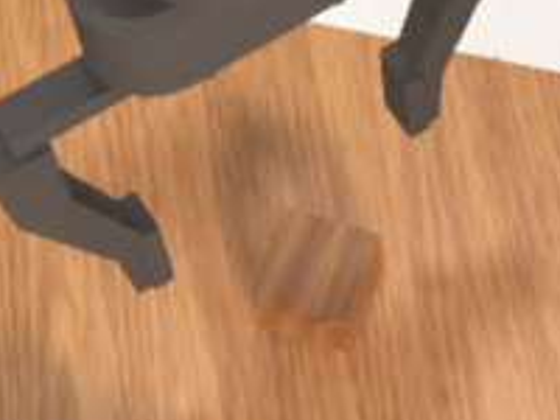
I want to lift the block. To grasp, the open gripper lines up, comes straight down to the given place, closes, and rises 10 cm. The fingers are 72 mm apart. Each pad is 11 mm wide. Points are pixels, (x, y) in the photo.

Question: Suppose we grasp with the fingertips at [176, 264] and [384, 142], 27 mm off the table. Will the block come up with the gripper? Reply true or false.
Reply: false
